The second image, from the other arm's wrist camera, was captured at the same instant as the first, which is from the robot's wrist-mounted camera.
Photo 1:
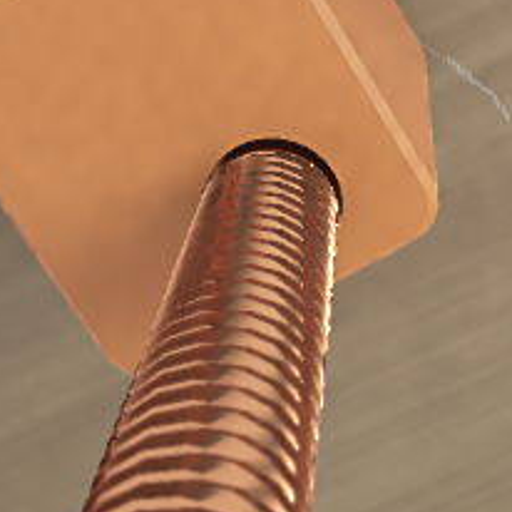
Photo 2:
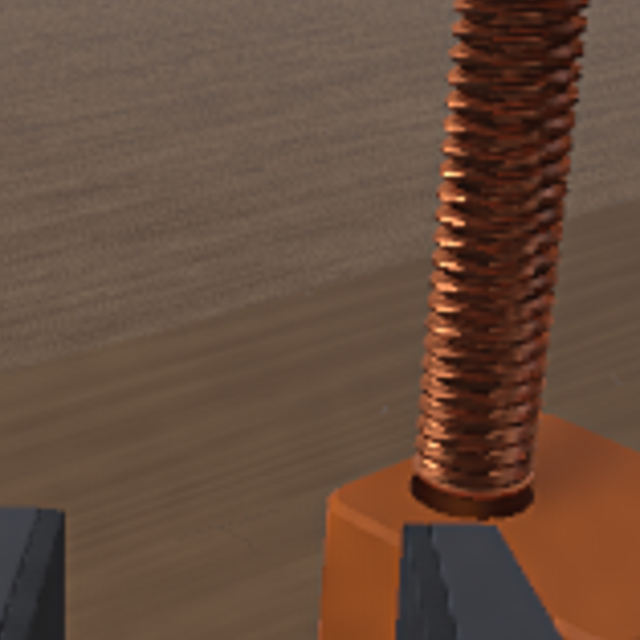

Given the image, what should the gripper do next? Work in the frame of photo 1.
It's lined up and straight, so push it straight in.
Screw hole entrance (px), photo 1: (272, 204)
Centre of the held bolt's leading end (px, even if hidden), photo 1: (270, 212)
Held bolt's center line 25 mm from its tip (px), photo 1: (251, 293)
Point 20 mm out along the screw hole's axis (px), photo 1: (257, 264)
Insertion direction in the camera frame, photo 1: [-0.02, -0.22, 0.97]
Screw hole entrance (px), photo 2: (471, 490)
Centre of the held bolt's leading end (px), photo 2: (473, 473)
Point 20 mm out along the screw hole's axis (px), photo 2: (483, 378)
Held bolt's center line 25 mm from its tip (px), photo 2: (487, 331)
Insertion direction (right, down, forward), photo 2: [0.00, 0.88, 0.47]
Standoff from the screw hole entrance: 3.2 mm
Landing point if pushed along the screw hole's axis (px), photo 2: (471, 490)
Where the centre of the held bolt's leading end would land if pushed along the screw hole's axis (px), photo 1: (273, 203)
